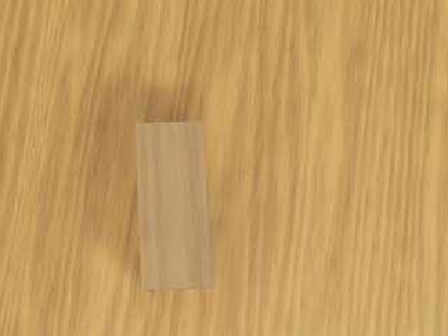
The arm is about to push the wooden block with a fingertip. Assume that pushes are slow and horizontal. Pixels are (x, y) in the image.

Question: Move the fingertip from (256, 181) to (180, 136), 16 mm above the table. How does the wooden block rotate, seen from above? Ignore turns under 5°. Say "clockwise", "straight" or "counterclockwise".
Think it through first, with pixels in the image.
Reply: In the image, it goes mostly left.
The center of mass is at (173, 209).
The push's line passes above the center of mass.
Pushing left, above the center of mass, turns it counterclockwise.
Answer: counterclockwise
